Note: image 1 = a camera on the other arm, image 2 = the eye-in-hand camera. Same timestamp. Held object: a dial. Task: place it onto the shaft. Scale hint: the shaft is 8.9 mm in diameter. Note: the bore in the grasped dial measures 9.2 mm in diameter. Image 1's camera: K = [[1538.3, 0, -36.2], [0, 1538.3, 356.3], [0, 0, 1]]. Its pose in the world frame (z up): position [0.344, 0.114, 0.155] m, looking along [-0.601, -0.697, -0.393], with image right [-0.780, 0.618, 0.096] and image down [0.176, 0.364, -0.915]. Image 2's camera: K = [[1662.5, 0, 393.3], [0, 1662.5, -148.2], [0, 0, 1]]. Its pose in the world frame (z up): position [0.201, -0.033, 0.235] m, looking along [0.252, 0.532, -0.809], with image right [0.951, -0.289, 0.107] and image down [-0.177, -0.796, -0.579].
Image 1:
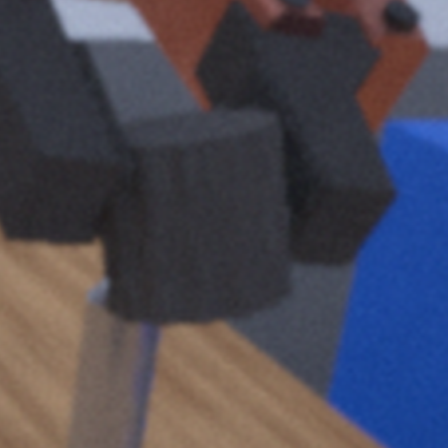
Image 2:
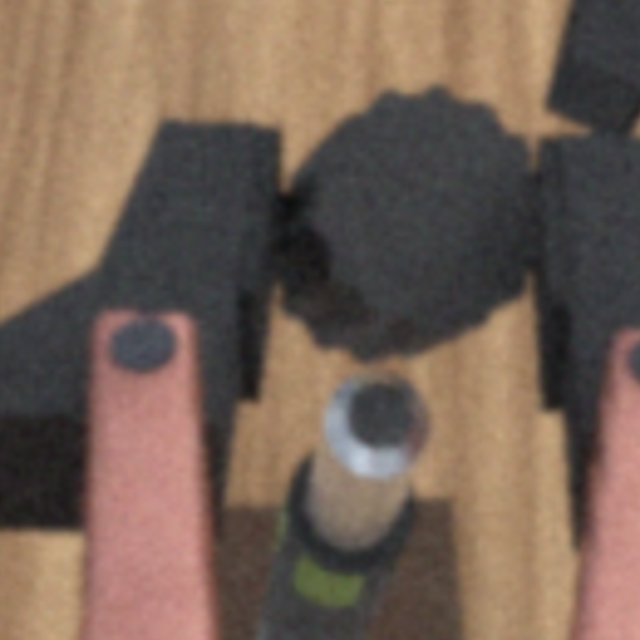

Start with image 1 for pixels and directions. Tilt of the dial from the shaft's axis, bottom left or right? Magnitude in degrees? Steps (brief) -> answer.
Bottom at (198, 299)
10 mm back along its center line: (190, 204)
If it were straight, that would be at (214, 207)
The difference has a component of 24.3 px left
At about 9.98 px/mm, that's 24.3 / 9.98 = 2.4 mm
Its rear end leans asin(2.4 / 10) = 14° that way, so its bottom points right
Final answer: Right, 14 deg
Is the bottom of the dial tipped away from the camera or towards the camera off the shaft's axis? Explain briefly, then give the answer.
If it were straight, the dial would be seen about 70° from end-on
It's seen about 74° from end-on
Its rear end leans 74 - 70 = 4° away from the camera, so its bottom points towards the camera
Final answer: Towards
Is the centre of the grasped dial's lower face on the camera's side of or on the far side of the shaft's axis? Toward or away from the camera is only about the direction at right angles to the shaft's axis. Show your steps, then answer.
Image 1: bottom at (198, 299), shaft at (127, 286)
Image 2: bottom at (371, 250), shaft at (379, 416)
Let g be the gap along the axis, d the offset away from image 1's camera, and s the offset to the right in image 1
s ≈ 7.7 mm
In image 1 it looks -0.3 mm out along the axis: 0.94 g + 0.34 d - 0.01 s = -0.3
In image 2 it looks 12.5 mm out along the axis: 0.3 g - 0.93 d + 0.22 s = 12.5
Solving: g = 3.6 mm, d = -10.5 mm
Final answer: Camera's side
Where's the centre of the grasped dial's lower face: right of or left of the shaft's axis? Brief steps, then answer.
Bottom at (198, 299), shaft at (127, 286)
Gap along the axis ≈ 3.5 mm
Pushed straight on, it lands at (193, 330)
Its miss has a component of 72.0 px right
Scale that way ≈ 9.35 px/mm
Offset = 72.0 / 9.35 = 7.7 mm
Final answer: Right
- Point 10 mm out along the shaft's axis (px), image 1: (140, 200)
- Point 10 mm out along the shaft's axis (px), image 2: (392, 377)
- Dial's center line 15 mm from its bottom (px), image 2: (422, 213)
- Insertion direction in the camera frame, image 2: [-0.11, 0.58, 0.81]
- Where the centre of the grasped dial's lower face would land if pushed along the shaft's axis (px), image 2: (368, 265)
